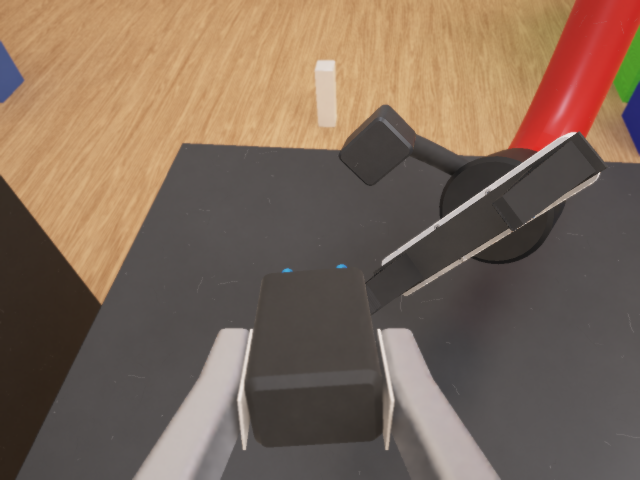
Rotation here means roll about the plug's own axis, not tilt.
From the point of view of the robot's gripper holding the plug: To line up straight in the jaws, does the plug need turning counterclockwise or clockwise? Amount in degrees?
5 deg clockwise

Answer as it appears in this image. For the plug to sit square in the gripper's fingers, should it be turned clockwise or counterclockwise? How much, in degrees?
5 deg clockwise

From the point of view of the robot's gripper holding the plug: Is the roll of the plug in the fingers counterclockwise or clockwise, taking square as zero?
counterclockwise

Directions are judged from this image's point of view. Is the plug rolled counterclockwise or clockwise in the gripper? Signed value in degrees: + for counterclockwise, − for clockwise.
+5

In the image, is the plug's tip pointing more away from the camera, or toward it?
away
